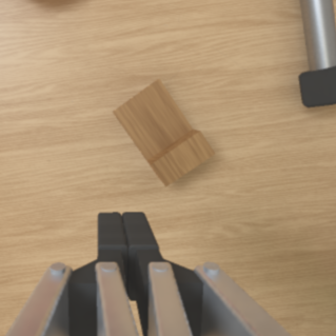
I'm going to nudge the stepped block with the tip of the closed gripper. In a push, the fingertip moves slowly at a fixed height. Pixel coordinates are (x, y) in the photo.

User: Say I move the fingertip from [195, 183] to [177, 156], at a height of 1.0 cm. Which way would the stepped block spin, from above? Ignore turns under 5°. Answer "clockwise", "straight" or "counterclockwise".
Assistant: straight
